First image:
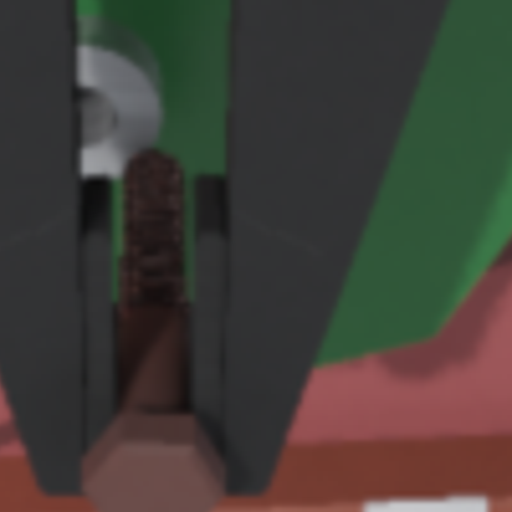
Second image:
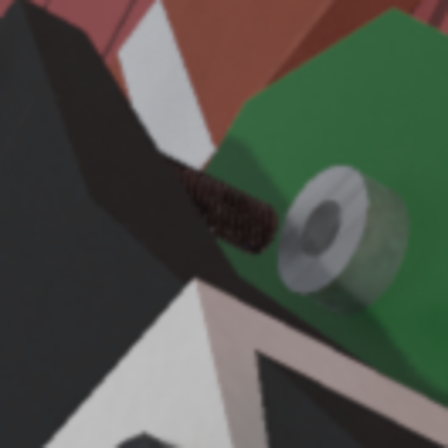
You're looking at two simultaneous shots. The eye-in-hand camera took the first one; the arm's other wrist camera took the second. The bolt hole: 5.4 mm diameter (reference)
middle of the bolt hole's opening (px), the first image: (81,117)
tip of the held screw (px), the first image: (152,176)
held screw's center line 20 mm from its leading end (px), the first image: (153,333)
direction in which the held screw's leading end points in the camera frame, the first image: [0.00, -0.70, 0.72]
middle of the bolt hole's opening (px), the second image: (321,228)
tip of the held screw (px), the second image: (262,231)
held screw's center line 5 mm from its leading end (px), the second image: (217,208)
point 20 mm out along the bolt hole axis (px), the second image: (131,126)
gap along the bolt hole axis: 0.001 m
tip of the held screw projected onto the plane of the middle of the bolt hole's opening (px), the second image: (273,237)
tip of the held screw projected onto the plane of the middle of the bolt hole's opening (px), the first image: (152,166)
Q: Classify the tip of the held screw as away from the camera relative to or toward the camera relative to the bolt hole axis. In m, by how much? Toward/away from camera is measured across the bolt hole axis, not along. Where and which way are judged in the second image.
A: 0.006 m away
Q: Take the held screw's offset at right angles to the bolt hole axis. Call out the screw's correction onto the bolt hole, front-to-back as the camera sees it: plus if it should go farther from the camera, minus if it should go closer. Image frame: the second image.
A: -6 mm
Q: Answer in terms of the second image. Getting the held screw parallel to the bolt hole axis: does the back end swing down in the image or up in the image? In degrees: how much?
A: 1° up
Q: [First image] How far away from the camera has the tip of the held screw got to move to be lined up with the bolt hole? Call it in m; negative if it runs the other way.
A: -0.004
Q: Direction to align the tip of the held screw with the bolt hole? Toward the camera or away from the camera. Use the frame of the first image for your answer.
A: toward
